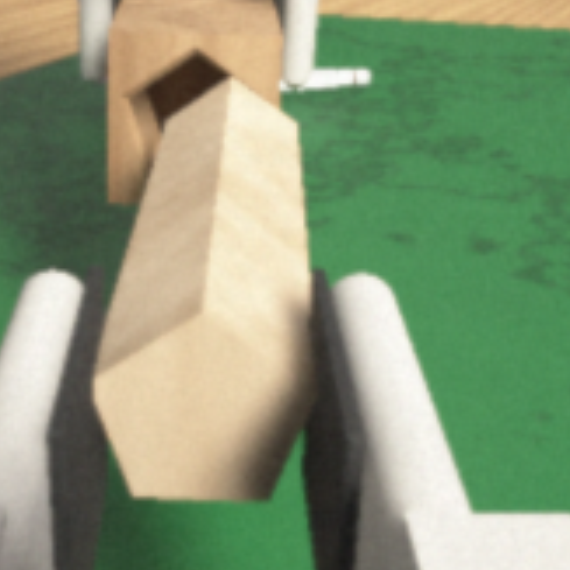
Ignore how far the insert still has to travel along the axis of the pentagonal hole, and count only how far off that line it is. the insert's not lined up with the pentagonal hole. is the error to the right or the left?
to the right
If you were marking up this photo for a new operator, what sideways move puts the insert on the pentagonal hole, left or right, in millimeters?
Left, 5.3 mm
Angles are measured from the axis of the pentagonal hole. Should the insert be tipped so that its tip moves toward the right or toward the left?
Its tip should move toward the left.
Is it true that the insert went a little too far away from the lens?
Yes
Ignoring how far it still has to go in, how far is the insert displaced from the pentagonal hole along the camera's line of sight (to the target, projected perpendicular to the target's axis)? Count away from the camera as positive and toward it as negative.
+1.7 mm
